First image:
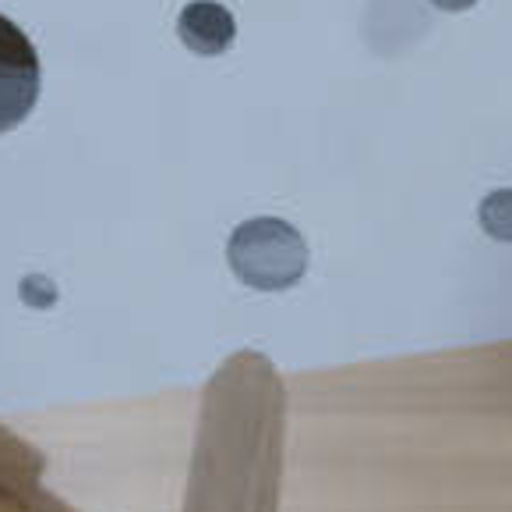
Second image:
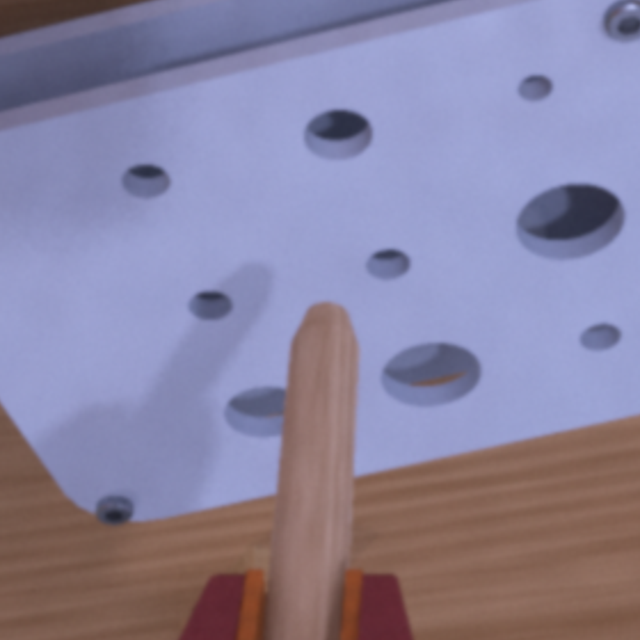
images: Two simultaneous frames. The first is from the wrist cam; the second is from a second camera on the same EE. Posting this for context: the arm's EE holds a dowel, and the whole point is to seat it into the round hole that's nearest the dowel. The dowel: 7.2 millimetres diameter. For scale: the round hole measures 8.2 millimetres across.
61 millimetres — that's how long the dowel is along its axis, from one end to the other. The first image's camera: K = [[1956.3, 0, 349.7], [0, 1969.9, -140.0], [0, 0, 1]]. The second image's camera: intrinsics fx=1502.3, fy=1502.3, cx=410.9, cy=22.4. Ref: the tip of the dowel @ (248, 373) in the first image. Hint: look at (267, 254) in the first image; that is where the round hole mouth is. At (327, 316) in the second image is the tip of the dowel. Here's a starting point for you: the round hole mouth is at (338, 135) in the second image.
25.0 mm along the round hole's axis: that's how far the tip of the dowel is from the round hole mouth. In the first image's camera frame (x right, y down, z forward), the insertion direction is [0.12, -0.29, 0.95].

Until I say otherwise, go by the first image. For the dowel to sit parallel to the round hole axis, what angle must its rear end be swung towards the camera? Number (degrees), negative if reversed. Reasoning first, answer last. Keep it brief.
Tip at (248, 373)
10 mm back along its center line: (239, 440)
If it were straight, that would be at (227, 441)
The difference has a component of 3.7 px towards the camera
At about 10.87 px/mm, that's 3.7 / 10.87 = 0.3 mm
Its rear end leans asin(0.3 / 10) = 2° that way, so its tip points away from the camera
Answer: -2
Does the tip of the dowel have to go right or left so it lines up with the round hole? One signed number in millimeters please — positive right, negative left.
-1.6
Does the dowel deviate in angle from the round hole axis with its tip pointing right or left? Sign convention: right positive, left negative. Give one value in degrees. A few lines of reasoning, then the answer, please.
Tip at (248, 373)
10 mm back along its center line: (239, 440)
If it were straight, that would be at (227, 441)
The difference has a component of 11.6 px right
At about 12.61 px/mm, that's 11.6 / 12.61 = 0.9 mm
Its rear end leans asin(0.9 / 10) = 5° that way, so its tip points left
Answer: -5
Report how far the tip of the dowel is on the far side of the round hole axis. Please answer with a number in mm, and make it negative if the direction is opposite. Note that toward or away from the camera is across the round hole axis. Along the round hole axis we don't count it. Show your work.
The first image: tip at (248, 373), round hole at (267, 254)
The second image: tip at (327, 316), round hole at (338, 135)
Let g be the gap along the axis, d the offset away from the first image's camera, and s the offset to the right in the first image
s ≈ 1.6 mm
In the first image it looks 9.8 mm out along the axis: 0.49 g + 0.87 d - 0.01 s = 9.8
In the second image it looks 18.9 mm out along the axis: 0.69 g - 0.69 d - 0.22 s = 18.9
Solving: g = 25.1 mm, d = -2.8 mm
Answer: -2.8
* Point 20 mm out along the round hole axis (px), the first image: (231, 364)
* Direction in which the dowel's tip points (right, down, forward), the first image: [0.02, -0.28, 0.96]
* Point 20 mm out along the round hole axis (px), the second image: (347, 263)
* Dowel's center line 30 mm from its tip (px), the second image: (308, 577)
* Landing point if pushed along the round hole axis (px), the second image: (318, 151)
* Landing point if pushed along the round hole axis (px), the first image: (292, 233)
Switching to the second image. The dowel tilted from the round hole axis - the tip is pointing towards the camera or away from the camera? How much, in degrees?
0 degrees
